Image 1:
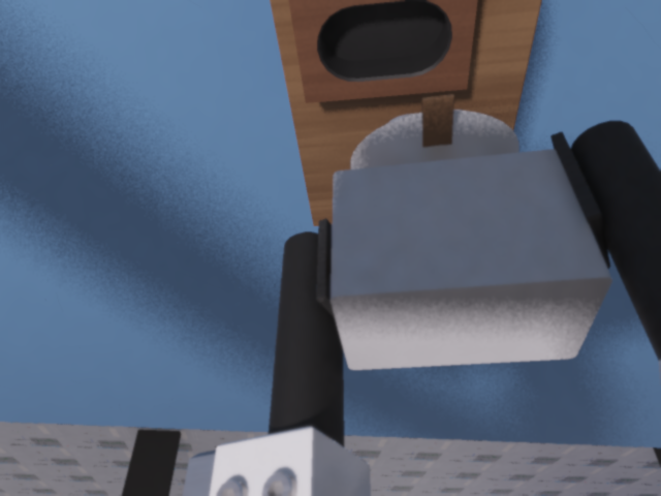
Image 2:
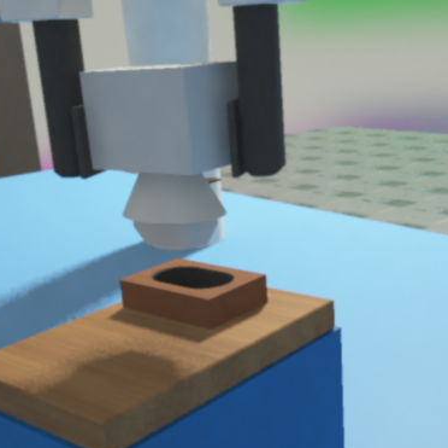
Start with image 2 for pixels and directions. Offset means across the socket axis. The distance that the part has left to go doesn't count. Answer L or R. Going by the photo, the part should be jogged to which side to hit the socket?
R
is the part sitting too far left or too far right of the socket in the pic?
too far left
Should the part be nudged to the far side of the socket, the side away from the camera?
Yes
